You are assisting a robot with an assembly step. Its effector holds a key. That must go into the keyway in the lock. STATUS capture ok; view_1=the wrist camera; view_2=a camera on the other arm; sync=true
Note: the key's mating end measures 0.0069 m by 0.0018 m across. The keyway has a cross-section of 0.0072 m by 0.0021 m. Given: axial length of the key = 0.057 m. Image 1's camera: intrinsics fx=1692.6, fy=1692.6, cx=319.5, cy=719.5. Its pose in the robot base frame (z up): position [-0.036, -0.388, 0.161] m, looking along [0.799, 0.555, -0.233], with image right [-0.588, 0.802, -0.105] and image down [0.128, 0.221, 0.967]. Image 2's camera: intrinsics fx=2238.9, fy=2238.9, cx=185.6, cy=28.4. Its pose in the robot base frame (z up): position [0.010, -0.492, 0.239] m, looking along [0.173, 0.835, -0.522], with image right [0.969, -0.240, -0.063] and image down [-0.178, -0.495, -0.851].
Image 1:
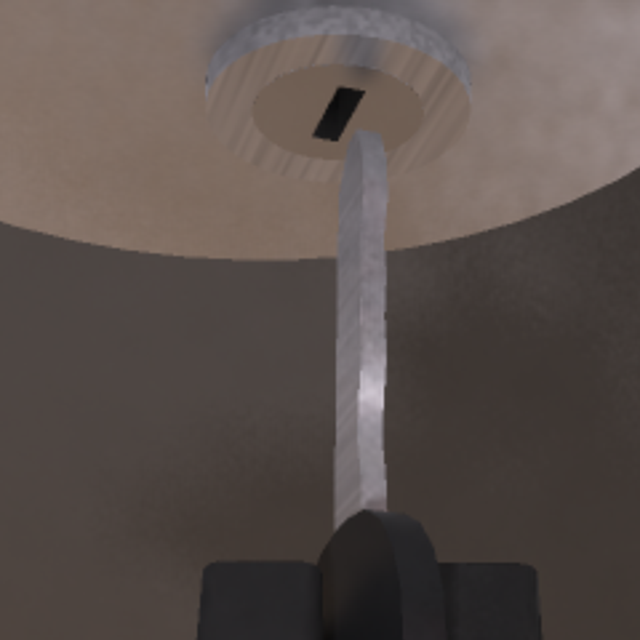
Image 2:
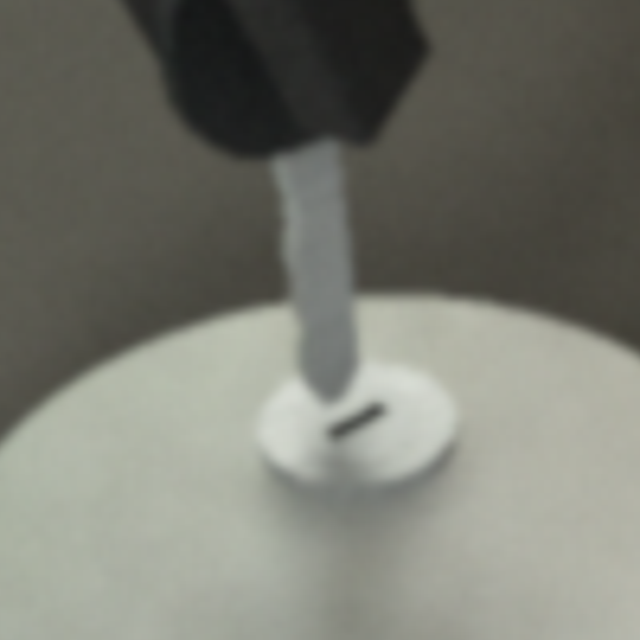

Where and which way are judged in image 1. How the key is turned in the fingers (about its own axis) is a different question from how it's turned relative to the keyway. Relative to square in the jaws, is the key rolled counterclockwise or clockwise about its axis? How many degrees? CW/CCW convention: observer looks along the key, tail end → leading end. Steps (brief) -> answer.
Across its leading end, its midline runs from (352, 136) to (376, 140)
Square in the fingers, that would run from (351, 138) to (376, 138)
So it's rolled about 18° clockwise
So: Clockwise, 18°
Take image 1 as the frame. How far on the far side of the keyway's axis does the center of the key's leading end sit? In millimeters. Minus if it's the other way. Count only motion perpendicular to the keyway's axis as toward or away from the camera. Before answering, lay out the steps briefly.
Image 1: leading end at (364, 138), keyway at (337, 114)
Image 2: leading end at (330, 399), keyway at (356, 421)
Let g be the gap along the axis, d the offset away from image 1's camera, and s the offset to the right in image 1
s ≈ 2.0 mm
In image 1 it looks 1.7 mm out along the axis: 0.85 g + 0.53 d = 1.7
In image 2 it looks -2.5 mm across the axis (right is positive): 0.63 d - 0.77 s = -2.5
Solving: g = 3.0 mm, d = -1.5 mm
So: -1.5
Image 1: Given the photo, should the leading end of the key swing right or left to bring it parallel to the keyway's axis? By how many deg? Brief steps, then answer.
Leading end at (364, 138)
30 mm back along its center line: (360, 524)
If it were straight, that would be at (360, 524)
The difference has a component of 0.3 px right
At about 14.21 px/mm, that's 0.3 / 14.21 = 0.0 mm
Its tail end leans asin(0.0 / 30) = 0° that way
So: 0°
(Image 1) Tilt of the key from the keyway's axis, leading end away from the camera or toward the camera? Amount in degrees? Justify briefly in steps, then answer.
Leading end at (364, 138)
30 mm back along its center line: (360, 524)
If it were straight, that would be at (360, 524)
The difference has a component of 0.2 px toward the camera
At about 4.57 px/mm, that's 0.2 / 4.57 = 0.0 mm
Its tail end leans asin(0.0 / 30) = 0° that way
So: 0°
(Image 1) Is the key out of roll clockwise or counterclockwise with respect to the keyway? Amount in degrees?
0°
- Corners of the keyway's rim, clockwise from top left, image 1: (338, 85), (366, 90), (337, 141), (311, 136)
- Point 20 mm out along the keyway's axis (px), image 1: (334, 362)
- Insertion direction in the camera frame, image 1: [0.01, -0.98, 0.21]
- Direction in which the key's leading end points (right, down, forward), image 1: [0.01, -0.98, 0.21]
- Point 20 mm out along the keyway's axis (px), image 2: (340, 254)
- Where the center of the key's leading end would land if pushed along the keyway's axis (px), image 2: (332, 422)
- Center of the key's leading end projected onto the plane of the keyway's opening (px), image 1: (364, 103)
